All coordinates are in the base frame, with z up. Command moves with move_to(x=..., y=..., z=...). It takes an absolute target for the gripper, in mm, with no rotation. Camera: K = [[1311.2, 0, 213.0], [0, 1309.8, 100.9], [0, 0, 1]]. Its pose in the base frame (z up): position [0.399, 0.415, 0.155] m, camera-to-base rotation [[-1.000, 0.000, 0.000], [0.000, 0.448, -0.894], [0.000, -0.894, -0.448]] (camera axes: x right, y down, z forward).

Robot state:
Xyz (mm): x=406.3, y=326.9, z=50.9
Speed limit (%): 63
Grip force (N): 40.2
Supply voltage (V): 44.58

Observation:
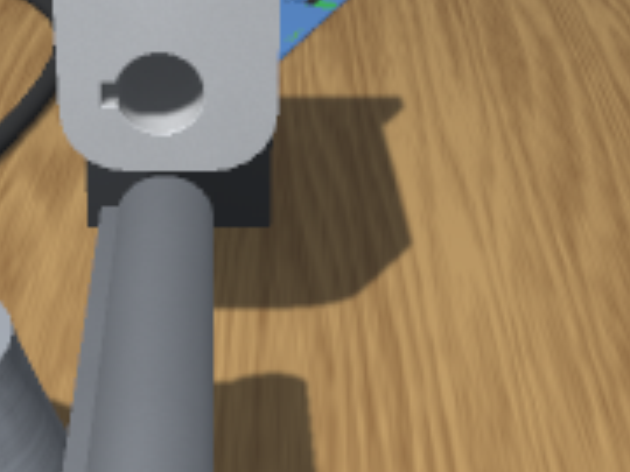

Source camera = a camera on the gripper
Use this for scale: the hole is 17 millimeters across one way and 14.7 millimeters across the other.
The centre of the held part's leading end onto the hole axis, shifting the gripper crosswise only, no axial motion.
move_to(x=407.9, y=326.9, z=58.8)
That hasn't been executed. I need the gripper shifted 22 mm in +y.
move_to(x=406.3, y=348.9, z=50.9)
